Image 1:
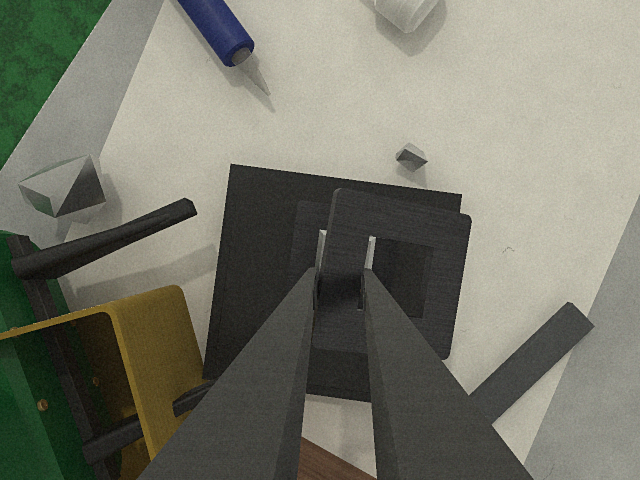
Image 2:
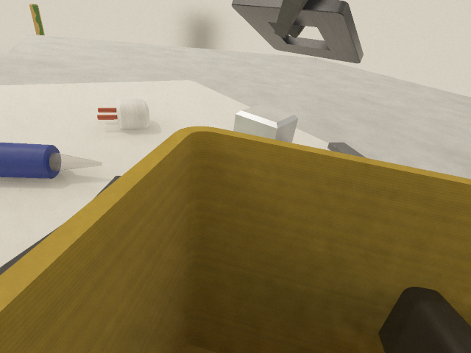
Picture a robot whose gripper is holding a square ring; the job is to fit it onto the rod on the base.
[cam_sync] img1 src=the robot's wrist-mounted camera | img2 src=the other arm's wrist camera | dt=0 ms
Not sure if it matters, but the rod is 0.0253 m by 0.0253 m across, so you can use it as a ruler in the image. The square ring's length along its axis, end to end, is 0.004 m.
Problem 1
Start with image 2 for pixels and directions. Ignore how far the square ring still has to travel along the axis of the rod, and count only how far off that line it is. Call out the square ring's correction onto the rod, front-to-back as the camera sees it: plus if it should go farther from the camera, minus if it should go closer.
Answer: -15 mm
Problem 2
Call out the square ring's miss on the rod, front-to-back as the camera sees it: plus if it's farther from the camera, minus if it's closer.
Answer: +15 mm
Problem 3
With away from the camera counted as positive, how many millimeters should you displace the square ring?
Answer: -15 mm
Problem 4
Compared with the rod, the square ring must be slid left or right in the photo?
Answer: Left
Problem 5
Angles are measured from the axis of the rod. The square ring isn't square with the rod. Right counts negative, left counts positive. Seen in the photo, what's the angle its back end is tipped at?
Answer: -8°
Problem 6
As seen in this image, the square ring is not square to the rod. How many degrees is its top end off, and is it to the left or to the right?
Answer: 8 degrees, to the right
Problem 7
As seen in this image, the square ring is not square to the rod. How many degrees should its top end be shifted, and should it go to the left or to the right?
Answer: 8 degrees, to the left
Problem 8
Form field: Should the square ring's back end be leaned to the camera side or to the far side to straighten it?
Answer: The back end should be leaned 19° to the camera side.
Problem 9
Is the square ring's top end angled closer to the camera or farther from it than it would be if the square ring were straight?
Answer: It's angled farther from the camera.
